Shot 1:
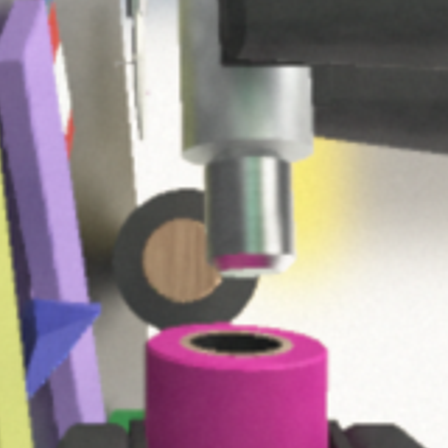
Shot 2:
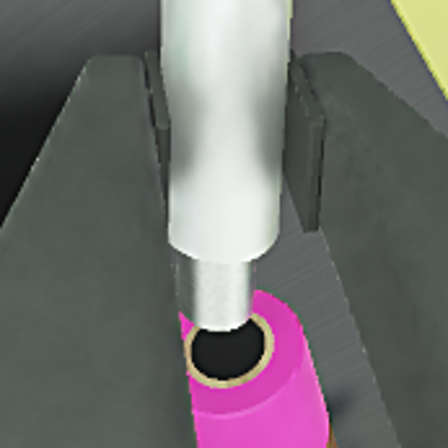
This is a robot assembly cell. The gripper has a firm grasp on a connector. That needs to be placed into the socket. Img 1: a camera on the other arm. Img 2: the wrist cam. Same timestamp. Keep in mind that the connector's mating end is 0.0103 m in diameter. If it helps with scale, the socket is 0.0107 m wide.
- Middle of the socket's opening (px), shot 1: (235, 343)
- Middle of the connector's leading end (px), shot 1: (251, 273)
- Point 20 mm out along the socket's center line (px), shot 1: (238, 170)
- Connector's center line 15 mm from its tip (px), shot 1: (246, 146)
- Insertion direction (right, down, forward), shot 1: [0.00, 1.00, 0.09]
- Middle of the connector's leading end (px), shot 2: (214, 309)
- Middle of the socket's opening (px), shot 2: (227, 346)
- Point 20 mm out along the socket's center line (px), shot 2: (189, 229)
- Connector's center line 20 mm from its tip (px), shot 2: (219, 180)
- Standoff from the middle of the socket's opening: 8.2 mm
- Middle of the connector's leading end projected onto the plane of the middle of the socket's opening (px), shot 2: (229, 356)
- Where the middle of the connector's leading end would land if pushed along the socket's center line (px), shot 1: (250, 343)
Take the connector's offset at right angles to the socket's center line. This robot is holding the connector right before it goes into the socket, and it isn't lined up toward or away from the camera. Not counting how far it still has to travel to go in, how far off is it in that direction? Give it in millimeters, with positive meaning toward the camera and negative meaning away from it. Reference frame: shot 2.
+1.7 mm
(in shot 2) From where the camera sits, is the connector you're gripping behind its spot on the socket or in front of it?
In front
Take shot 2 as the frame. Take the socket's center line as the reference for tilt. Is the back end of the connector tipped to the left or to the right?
right
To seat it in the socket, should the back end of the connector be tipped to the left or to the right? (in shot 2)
left
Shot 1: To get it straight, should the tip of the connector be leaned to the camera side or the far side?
Lean it 16° to the far side.
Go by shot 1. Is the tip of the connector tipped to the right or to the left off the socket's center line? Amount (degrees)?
3 degrees right
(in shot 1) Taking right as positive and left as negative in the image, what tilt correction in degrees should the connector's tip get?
-3°
